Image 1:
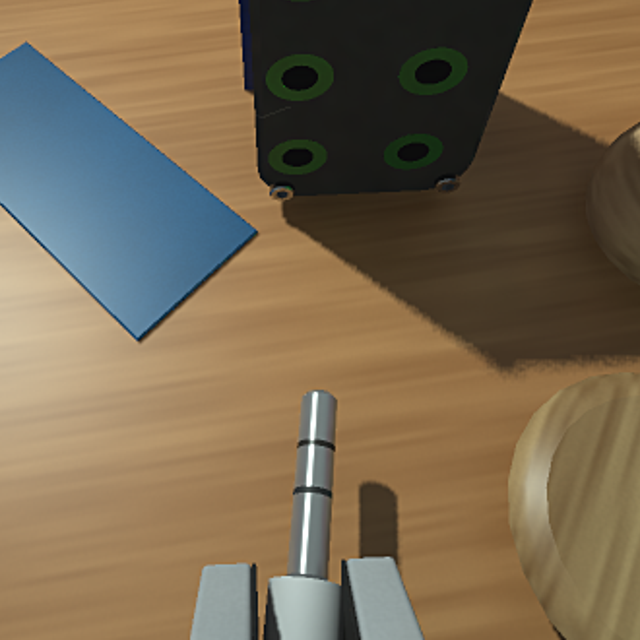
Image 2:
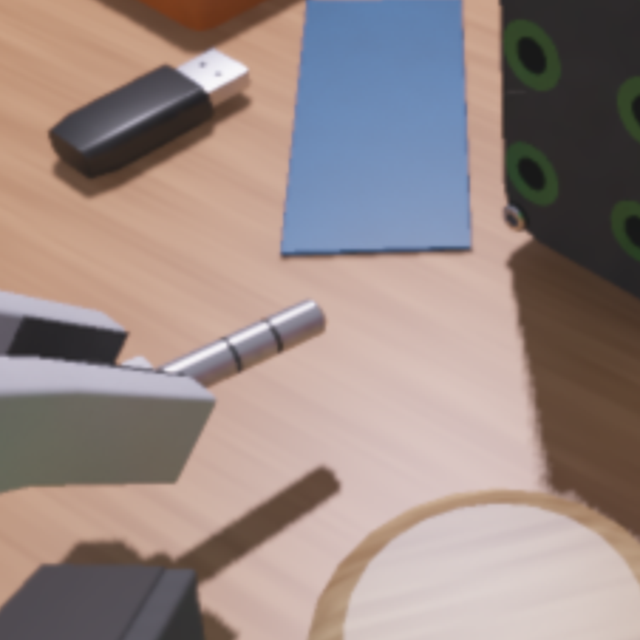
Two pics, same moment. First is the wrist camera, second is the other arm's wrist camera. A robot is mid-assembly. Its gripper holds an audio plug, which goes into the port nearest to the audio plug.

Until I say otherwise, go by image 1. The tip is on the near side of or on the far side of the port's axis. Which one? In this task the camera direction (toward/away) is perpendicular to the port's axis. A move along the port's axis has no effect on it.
near side
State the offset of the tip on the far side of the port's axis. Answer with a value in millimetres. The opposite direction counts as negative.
-2.7
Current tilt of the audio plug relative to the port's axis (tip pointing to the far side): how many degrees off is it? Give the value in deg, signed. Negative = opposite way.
+5
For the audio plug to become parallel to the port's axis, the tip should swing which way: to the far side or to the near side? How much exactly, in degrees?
5° to the near side
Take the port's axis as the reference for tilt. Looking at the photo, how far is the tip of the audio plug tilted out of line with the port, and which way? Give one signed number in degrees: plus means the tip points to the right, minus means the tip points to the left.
8°
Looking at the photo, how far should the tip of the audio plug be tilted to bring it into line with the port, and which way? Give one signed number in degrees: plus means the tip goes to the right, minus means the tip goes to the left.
-8°
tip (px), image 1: (319, 394)
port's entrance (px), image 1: (297, 157)
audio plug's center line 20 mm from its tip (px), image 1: (311, 514)
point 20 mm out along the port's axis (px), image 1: (304, 235)
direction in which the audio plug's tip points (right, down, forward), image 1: [0.11, -0.78, 0.61]
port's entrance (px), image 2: (531, 173)
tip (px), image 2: (319, 314)
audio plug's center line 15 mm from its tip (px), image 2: (239, 351)
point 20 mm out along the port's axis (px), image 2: (459, 225)
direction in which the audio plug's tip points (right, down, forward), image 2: [0.74, -0.43, 0.51]
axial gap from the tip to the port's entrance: 54.1 mm
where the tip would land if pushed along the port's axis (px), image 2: (532, 162)
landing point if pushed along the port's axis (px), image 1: (298, 149)
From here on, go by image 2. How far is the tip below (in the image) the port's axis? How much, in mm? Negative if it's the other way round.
-1.6
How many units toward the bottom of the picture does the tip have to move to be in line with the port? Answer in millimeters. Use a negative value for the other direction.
+1.6
